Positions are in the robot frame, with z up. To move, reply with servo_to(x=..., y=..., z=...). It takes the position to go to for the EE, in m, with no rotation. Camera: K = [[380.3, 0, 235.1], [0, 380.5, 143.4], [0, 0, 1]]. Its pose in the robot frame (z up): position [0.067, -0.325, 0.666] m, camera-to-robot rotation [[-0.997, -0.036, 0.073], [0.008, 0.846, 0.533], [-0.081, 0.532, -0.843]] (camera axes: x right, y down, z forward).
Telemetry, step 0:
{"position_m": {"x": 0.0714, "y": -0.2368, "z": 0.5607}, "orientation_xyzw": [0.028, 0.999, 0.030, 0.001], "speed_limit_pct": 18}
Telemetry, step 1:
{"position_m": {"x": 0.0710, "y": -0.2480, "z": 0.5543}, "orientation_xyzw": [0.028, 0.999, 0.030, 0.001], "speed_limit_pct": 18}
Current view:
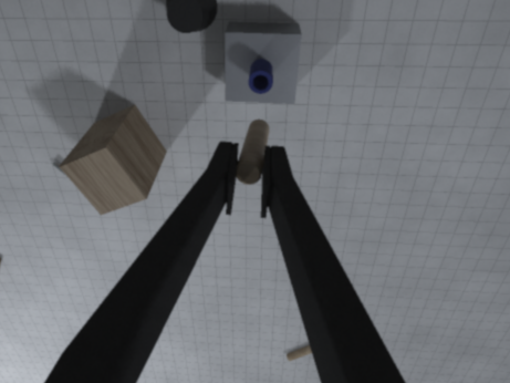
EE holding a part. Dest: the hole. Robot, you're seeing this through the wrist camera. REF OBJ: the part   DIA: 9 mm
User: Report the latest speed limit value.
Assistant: 18%
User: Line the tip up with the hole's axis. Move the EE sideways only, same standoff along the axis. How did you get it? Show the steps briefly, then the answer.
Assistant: Now at {"x": 0.0710, "y": -0.2480, "z": 0.5543}
Move by {"x": 0.0012, "y": 0.0135, "z": 0.0000}
x: 0.0710 + 0.0012 = 0.0722
y: -0.2480 + 0.0135 = -0.2345
z: 0.5543 + 0.0000 = 0.5543
So: servo_to(x=0.0722, y=-0.2345, z=0.5543)
